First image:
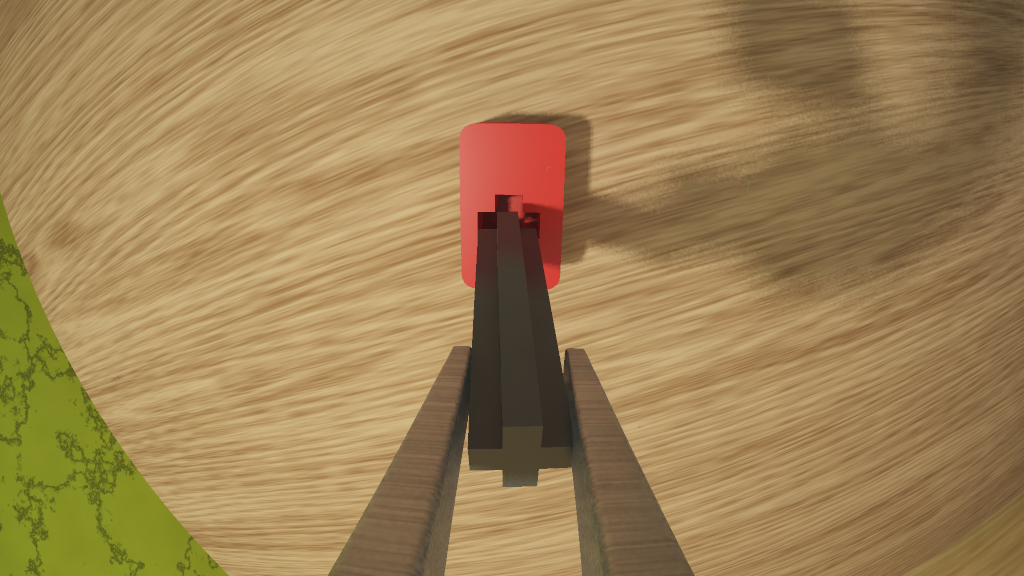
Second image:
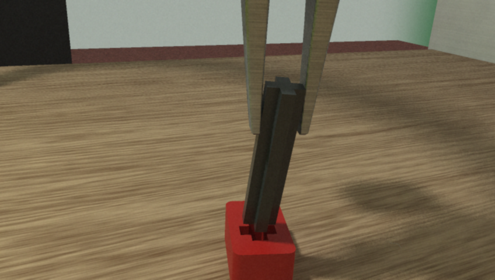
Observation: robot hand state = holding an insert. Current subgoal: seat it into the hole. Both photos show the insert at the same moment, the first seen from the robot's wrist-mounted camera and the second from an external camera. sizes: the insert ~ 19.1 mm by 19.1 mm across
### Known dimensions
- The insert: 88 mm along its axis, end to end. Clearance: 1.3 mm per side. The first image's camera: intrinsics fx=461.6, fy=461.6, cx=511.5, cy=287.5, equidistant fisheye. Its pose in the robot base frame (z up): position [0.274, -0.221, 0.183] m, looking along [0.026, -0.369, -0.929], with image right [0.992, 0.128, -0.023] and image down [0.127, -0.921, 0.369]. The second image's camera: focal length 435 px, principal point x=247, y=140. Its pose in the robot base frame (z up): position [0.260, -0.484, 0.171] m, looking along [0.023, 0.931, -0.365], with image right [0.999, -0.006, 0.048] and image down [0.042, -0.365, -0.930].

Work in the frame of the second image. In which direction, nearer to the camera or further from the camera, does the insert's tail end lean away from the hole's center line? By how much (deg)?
nearer, 11°

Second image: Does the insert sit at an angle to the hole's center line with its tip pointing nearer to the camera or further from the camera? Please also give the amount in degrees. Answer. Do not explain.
further, 11°

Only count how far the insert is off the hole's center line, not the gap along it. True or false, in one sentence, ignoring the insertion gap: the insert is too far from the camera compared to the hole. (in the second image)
False, it is not too far from the camera.

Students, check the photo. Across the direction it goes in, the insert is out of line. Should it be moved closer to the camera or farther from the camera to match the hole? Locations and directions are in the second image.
Farther

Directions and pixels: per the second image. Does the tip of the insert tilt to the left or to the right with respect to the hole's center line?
left

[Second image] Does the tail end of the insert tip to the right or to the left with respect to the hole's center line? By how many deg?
right, 6°
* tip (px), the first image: x=507, y=237
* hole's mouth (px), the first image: x=508, y=225
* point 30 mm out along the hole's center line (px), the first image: x=505, y=250
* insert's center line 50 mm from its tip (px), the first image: x=513, y=331
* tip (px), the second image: x=258, y=220
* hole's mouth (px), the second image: x=257, y=230
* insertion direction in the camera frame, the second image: [-0.05, 0.93, 0.36]
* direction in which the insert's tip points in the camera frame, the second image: [-0.13, 0.84, 0.53]
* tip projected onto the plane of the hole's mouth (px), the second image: x=257, y=232
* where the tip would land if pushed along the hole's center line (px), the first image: x=507, y=231
